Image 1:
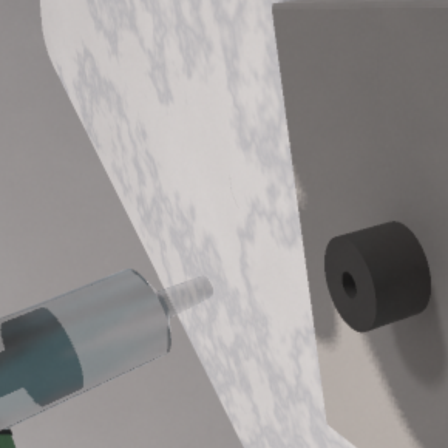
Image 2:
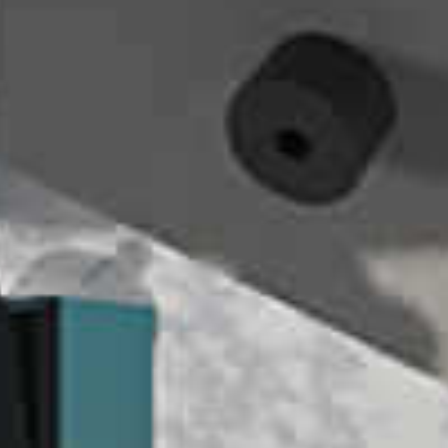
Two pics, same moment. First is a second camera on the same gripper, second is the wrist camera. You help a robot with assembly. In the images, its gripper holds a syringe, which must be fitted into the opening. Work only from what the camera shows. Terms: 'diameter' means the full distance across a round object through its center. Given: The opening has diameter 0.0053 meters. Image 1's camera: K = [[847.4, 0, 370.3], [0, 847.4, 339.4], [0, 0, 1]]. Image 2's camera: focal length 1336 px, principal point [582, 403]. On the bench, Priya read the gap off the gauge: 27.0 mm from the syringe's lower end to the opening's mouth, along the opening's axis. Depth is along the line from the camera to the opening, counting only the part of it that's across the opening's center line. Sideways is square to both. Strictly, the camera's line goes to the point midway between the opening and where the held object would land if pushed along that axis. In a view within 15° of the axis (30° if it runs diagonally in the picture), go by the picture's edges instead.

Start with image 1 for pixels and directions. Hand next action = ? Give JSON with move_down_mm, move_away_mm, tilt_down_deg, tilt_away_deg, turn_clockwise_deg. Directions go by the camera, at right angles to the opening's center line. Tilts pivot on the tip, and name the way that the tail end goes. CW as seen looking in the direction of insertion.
{"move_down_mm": 7.0, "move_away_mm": 2.1, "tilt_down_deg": -7, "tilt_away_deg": 8, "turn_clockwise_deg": 0}
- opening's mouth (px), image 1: [349, 285]
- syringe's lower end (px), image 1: [206, 286]
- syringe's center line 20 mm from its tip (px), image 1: [99, 332]
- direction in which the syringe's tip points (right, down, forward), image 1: [0.74, -0.40, 0.55]
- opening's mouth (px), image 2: [293, 145]
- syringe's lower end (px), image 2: [137, 252]
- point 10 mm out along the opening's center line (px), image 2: [259, 191]
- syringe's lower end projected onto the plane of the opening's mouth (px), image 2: [240, 123]
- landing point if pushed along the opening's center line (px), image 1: [343, 247]
